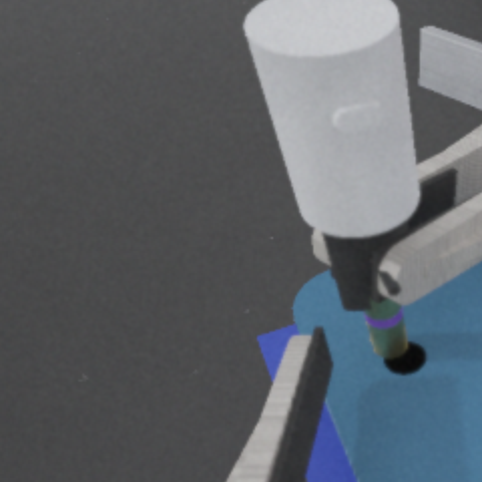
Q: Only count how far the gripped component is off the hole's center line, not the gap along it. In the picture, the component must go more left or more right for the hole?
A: More right
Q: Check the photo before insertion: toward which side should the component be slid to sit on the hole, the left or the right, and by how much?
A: The right, 2.5 mm
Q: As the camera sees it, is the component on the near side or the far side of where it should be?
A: the far side
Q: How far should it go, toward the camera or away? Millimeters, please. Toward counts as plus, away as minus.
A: +3.0 mm
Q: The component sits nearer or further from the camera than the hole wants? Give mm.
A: Further, 3.0 mm.
